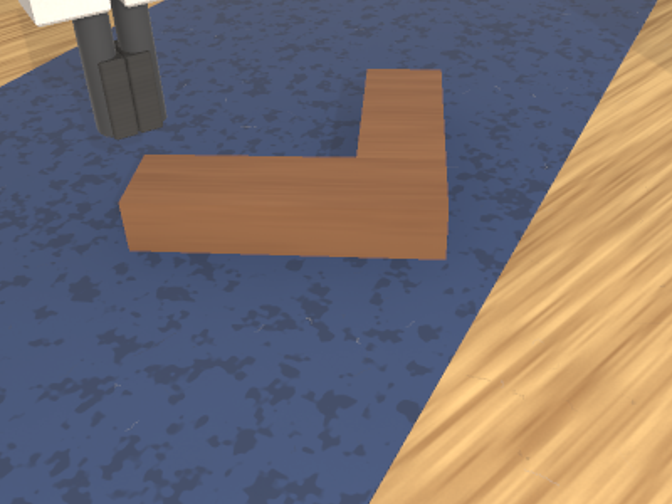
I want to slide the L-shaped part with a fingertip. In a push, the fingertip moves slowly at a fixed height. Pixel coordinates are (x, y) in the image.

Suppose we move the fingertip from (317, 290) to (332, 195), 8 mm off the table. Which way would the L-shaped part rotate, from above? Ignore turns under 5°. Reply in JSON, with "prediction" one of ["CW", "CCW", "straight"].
{"prediction": "straight"}
